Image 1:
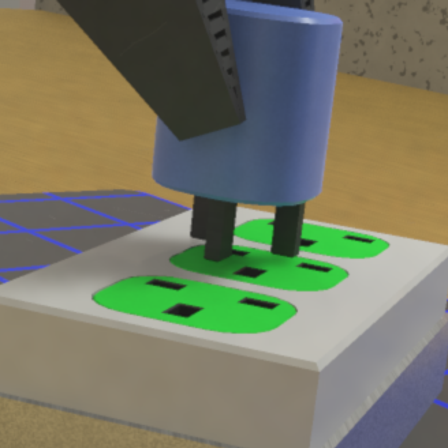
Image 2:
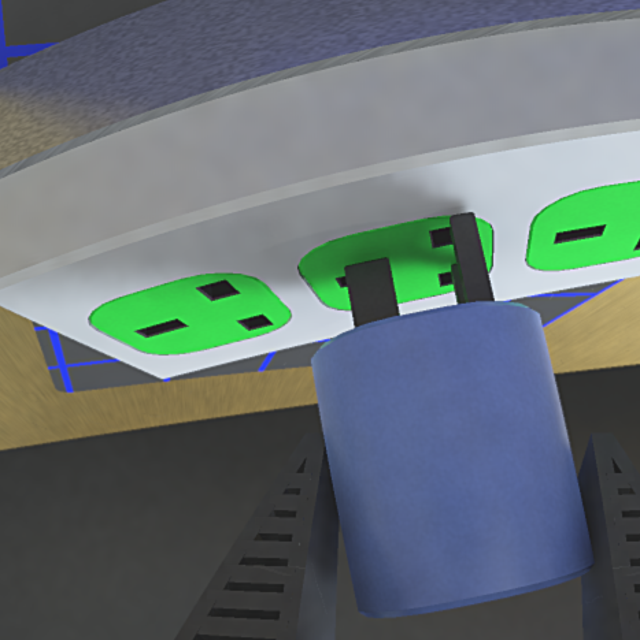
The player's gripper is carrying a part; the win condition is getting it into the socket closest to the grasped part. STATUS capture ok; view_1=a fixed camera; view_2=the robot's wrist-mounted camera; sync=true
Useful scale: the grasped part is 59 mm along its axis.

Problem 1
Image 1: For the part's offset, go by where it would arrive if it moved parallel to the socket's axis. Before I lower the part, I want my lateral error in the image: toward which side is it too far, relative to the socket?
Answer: The left.

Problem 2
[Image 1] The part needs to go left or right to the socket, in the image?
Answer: Right

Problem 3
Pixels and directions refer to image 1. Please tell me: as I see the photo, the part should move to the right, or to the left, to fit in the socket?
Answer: To the right

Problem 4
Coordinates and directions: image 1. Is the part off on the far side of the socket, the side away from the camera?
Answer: Yes

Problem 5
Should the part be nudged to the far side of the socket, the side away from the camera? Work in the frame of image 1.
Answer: No
